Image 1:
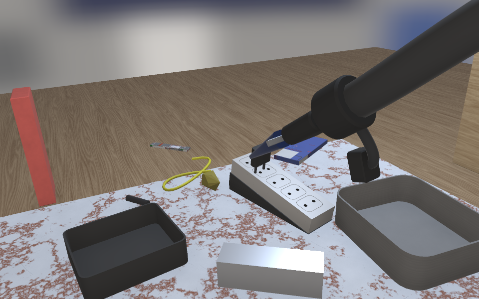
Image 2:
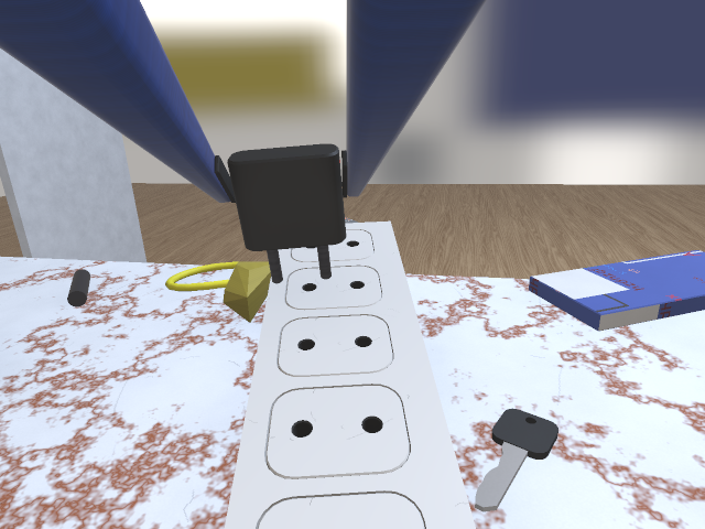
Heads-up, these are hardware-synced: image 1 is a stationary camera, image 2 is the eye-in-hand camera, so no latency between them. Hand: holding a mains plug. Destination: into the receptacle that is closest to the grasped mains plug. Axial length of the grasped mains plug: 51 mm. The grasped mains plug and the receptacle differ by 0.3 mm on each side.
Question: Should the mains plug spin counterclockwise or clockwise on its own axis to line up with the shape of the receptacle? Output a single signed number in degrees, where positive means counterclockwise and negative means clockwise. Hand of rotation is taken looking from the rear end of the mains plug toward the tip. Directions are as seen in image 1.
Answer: 0

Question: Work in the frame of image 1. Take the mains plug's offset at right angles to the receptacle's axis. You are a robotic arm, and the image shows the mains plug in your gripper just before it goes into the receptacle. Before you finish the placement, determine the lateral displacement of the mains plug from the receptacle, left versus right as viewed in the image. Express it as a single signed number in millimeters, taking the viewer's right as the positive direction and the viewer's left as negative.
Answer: -8.2 mm

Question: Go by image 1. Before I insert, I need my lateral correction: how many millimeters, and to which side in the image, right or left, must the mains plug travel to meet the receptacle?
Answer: 8.2 mm, right

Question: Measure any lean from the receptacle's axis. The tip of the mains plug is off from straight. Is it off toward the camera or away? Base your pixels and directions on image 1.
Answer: away

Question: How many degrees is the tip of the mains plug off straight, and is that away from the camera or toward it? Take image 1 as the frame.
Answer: 2°, away from the camera

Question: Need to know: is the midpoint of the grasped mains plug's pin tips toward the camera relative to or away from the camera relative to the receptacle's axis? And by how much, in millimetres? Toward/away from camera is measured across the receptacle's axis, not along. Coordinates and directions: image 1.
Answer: Toward, 8.8 mm

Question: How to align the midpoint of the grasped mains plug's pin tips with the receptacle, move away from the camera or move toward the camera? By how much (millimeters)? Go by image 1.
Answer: Away, 8.8 mm
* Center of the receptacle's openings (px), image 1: (264,170)
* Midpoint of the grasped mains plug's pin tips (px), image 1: (259,171)
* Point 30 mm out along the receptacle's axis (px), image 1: (266,156)
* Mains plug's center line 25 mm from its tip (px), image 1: (260,158)
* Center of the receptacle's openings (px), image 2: (333,286)
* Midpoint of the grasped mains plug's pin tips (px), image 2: (302,279)
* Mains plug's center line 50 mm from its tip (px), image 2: (283,154)
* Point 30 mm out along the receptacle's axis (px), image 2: (329,217)
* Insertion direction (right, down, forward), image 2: [0.03, 0.86, 0.51]
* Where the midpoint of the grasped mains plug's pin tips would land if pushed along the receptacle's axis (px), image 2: (302,287)
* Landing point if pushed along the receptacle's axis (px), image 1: (259,172)
